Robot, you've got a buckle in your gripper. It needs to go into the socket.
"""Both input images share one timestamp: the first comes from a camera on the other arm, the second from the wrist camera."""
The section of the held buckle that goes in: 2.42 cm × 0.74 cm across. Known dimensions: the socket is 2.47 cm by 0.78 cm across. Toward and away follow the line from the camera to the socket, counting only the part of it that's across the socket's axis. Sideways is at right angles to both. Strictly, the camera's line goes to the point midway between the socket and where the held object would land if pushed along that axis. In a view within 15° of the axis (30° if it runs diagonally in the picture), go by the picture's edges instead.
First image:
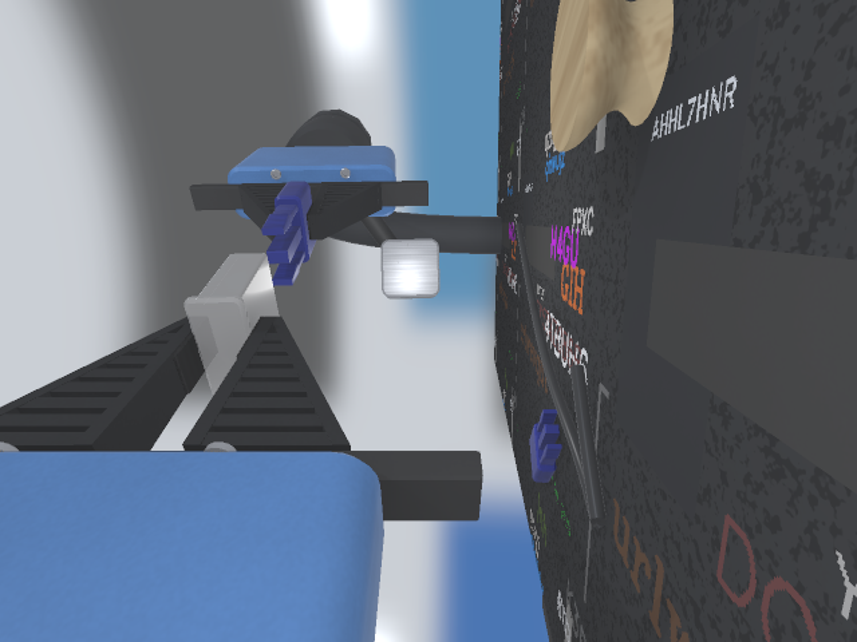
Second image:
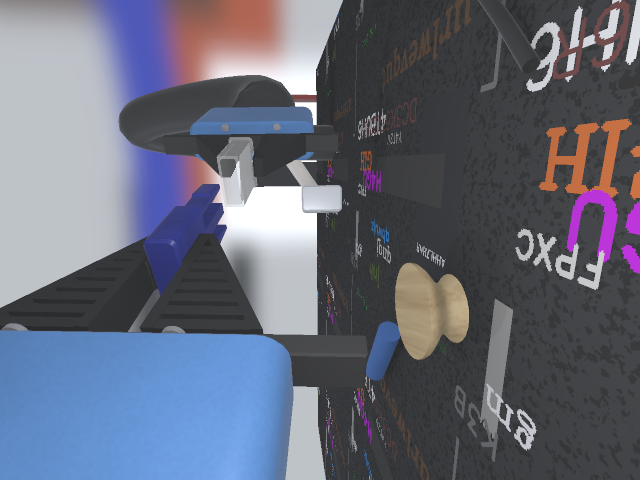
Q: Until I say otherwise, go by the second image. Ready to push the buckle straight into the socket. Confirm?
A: Yes. It's lined up and straight, so slide it straight in.

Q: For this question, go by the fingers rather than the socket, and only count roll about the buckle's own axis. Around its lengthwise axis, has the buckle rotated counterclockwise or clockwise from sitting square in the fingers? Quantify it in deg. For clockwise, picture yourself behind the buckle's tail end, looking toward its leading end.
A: 0°
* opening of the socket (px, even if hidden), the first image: x=257, y=295
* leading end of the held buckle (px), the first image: x=277, y=258
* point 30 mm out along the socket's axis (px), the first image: x=278, y=255
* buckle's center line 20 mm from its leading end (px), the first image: x=288, y=237
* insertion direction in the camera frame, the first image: [0.06, 0.52, -0.85]
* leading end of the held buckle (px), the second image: x=215, y=207
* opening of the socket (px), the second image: x=231, y=182
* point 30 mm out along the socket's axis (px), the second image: x=213, y=209
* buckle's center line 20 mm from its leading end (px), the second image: x=200, y=230
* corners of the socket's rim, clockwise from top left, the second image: x=219, y=158, x=235, y=158, x=241, y=204, x=227, y=204
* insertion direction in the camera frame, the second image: [0.03, -0.53, 0.85]
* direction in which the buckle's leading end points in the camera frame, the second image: [0.03, -0.53, 0.85]
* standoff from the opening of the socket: 28.0 mm
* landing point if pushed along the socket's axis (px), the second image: x=231, y=182
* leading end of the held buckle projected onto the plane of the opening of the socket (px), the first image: x=257, y=295
